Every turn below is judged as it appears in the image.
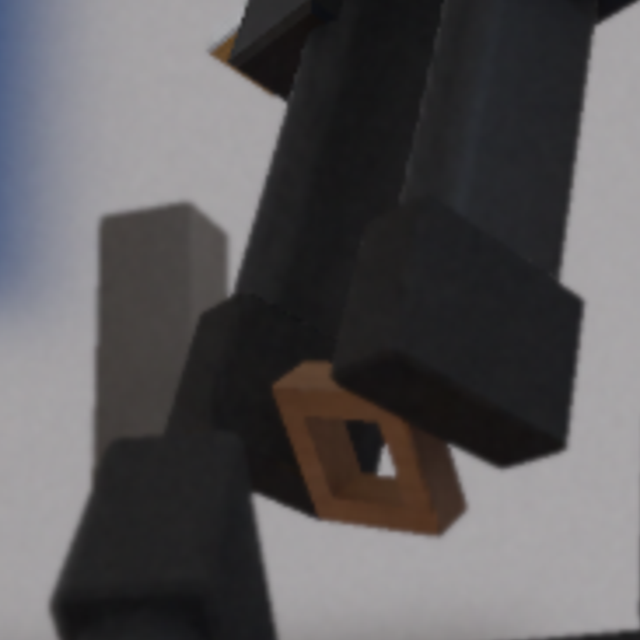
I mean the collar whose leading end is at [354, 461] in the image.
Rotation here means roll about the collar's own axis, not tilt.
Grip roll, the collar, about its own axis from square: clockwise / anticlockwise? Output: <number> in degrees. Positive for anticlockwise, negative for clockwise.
-19
